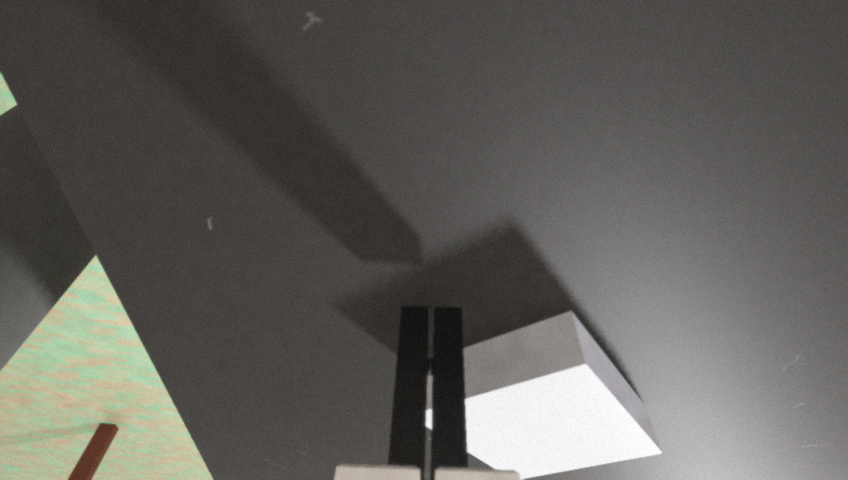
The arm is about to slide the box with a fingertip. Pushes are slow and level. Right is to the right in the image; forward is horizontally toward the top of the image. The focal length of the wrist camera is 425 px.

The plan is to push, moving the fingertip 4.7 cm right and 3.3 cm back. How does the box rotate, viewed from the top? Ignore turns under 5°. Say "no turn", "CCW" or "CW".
CW

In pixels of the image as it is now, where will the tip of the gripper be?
(555, 371)

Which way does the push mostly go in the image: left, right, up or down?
right

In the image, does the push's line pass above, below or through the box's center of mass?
Above it

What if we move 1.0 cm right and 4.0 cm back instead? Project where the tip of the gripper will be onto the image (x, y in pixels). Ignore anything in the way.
(457, 378)

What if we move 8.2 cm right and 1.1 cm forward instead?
(703, 300)
